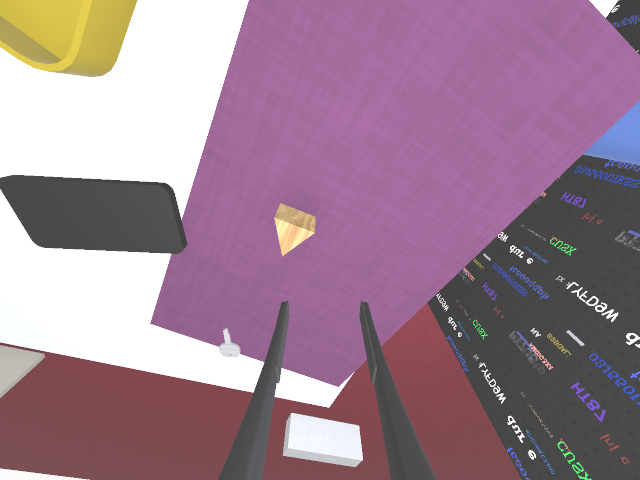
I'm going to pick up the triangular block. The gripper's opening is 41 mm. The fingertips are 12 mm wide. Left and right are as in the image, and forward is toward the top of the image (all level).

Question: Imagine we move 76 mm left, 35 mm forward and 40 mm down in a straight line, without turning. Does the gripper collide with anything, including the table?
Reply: No.
